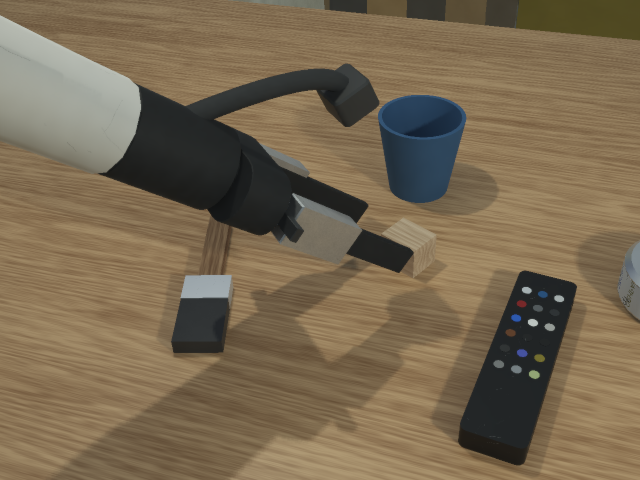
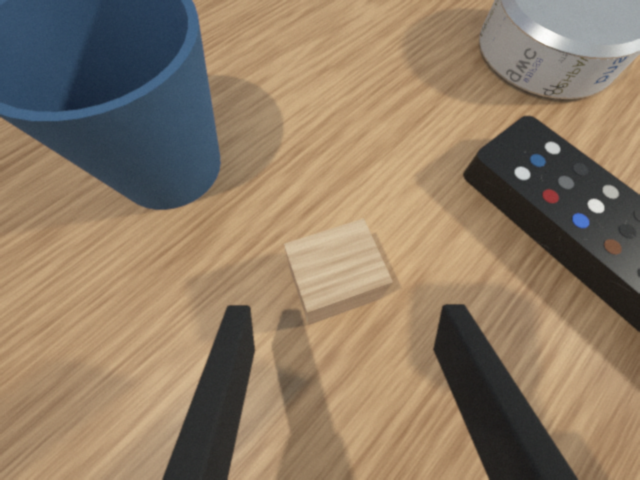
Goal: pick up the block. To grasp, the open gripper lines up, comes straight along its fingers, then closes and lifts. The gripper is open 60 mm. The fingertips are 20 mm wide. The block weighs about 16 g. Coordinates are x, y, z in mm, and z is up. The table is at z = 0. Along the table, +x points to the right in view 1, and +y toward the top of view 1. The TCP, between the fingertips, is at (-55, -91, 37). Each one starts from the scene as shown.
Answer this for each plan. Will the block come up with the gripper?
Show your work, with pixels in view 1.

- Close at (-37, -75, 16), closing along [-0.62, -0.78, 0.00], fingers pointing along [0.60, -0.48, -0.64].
Open fingertips: (380, 262) and (421, 224)
Their height above the table: 16 mm
Way in: clear.
The fingers overlap it by 17 mm from their tips.
Width at the pads: 29 mm
Once gripped, the pads press on it head-on.
Weight: about 16 g
Center of mass: (408, 247)
The pads can hold that.
Answer: Yes.

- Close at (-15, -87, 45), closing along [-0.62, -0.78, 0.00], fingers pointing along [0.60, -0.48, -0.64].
Open fingertips: (410, 243) and (452, 204)
Their height above the table: 45 mm
Way in: clear.
Between the pads: nothing. They close 13 mm to the side of it.
Answer: No.
